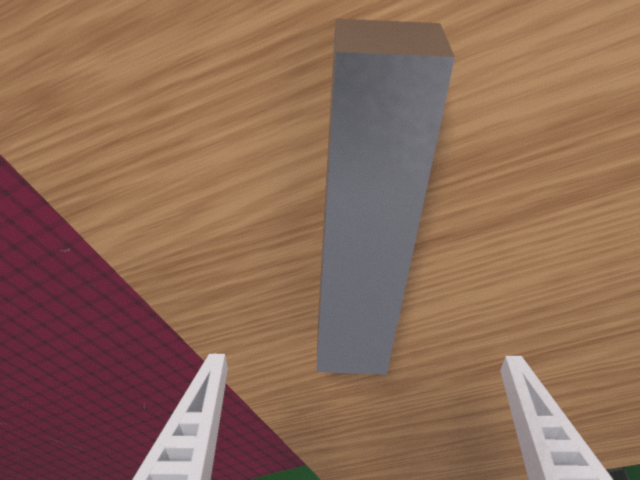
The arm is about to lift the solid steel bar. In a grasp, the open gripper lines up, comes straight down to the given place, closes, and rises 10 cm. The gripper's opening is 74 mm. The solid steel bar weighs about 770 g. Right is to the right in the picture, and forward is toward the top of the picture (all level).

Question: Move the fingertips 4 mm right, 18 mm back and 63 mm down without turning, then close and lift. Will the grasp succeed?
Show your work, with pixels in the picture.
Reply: Open fingertips: (267, 249) and (462, 250)
Their height above the table: 7 mm
Way in: clear.
The fingers overlap it by 17 mm from their tips.
Width at the pads: 30 mm
Once gripped, the pads press on it head-on.
Weight: about 770 g
Center of mass: (366, 232), 13 mm horizontally from the middle of where it's gripped
The pads can hold that.
Answer: Yes.

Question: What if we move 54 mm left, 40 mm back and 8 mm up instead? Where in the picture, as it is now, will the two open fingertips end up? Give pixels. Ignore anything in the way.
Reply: (63, 457) and (303, 459)
